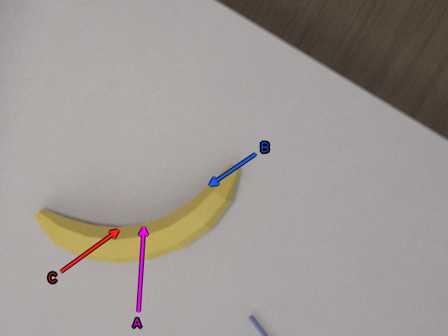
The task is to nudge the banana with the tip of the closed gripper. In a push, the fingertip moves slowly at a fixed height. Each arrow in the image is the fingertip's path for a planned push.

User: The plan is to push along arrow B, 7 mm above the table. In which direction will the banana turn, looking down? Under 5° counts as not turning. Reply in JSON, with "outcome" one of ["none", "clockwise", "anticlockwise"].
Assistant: {"outcome": "none"}
